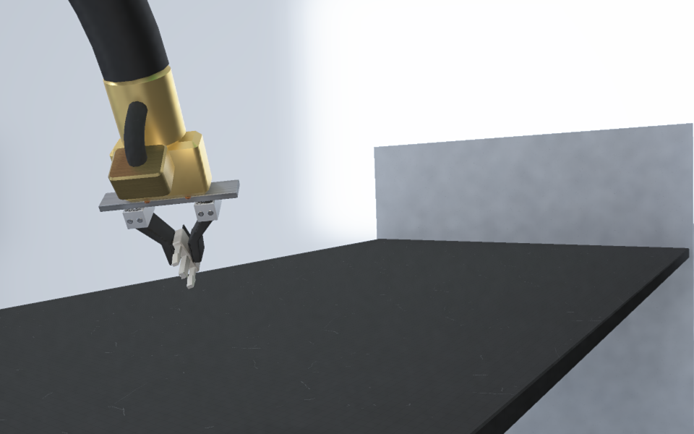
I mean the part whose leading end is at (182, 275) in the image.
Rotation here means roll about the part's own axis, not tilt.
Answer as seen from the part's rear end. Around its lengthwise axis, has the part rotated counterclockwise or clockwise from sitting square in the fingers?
Clockwise

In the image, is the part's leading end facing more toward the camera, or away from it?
Toward

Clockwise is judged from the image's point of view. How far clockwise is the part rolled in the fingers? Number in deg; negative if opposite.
-16
